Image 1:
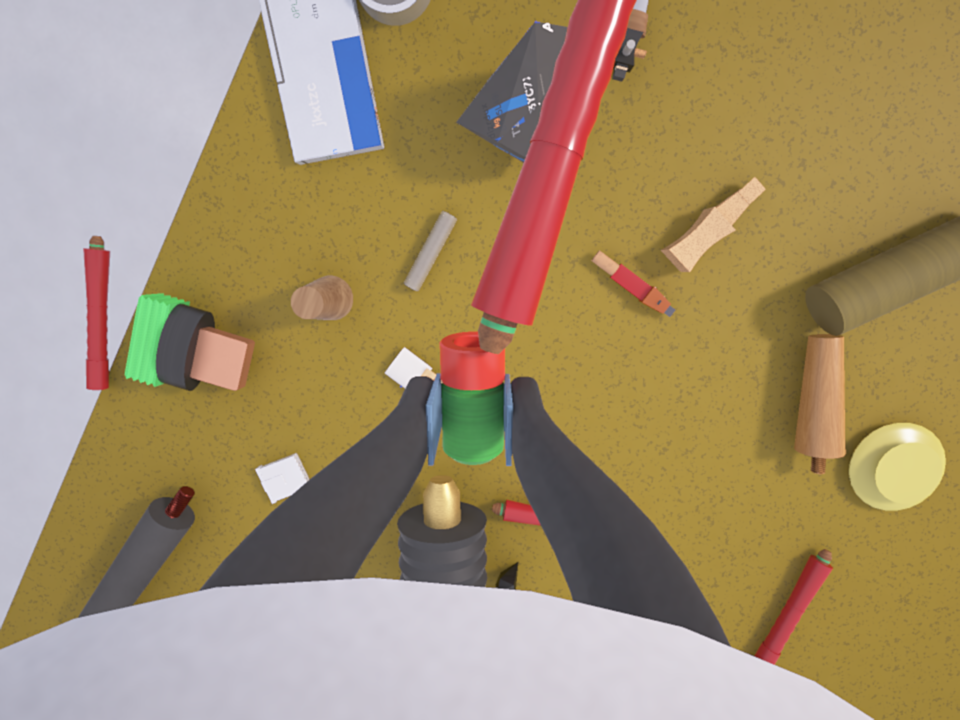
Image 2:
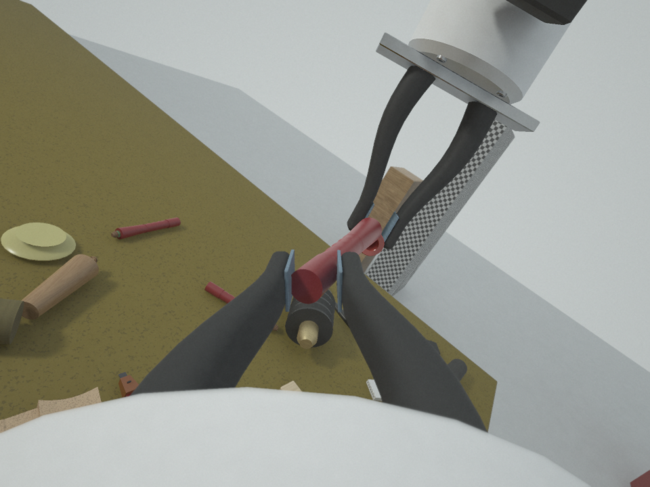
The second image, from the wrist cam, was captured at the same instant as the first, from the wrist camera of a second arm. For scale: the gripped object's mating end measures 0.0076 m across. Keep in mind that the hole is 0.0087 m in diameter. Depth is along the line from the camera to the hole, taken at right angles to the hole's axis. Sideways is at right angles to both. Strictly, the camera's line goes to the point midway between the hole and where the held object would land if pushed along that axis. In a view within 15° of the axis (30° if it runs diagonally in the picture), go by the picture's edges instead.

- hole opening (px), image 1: (472, 340)
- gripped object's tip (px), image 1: (489, 350)
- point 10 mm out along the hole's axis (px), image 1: (472, 298)
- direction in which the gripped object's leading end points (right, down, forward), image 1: [-0.31, 0.93, 0.19]
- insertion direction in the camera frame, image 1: [0.00, 0.94, 0.35]
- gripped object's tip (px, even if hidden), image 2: (372, 226)
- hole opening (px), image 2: (371, 243)
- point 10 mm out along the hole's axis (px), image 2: (373, 248)
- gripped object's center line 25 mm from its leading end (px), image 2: (361, 236)
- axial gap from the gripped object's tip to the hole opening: 0.9 mm
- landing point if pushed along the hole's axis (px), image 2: (372, 226)
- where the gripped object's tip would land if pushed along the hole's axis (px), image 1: (489, 354)
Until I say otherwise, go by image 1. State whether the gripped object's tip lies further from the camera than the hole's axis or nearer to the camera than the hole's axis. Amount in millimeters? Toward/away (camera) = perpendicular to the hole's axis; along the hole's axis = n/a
nearer, 9.3 mm
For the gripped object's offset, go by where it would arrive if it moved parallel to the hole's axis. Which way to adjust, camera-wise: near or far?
Far.
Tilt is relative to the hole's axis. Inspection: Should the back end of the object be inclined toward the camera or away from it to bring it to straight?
The back end should be inclined 9° toward the camera.
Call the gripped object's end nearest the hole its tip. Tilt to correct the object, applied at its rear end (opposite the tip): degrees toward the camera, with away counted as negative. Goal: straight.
9°
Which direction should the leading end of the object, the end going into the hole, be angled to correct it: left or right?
right
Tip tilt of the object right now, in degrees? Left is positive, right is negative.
+18°
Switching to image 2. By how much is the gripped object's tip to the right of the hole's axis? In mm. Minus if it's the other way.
5.1
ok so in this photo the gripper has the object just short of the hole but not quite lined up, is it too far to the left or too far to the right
too far to the right
